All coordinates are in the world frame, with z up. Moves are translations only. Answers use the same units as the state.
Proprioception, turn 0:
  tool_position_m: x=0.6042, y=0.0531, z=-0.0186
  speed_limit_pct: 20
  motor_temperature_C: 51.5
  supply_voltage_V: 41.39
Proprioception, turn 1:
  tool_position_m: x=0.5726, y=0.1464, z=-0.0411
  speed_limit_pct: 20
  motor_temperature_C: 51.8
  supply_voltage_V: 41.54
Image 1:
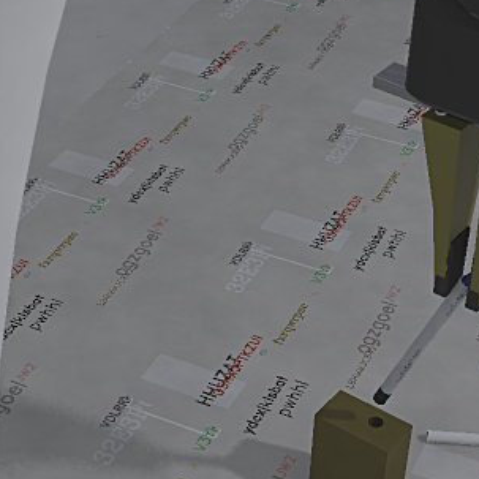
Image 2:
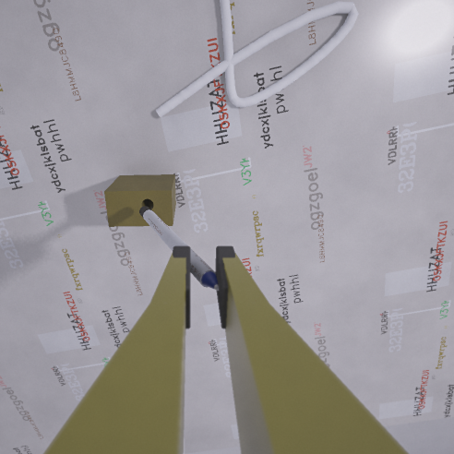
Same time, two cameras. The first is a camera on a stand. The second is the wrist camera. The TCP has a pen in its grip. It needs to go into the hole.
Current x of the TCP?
0.5726 m
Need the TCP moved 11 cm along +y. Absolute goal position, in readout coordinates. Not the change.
x=0.5726, y=0.2564, z=-0.0411
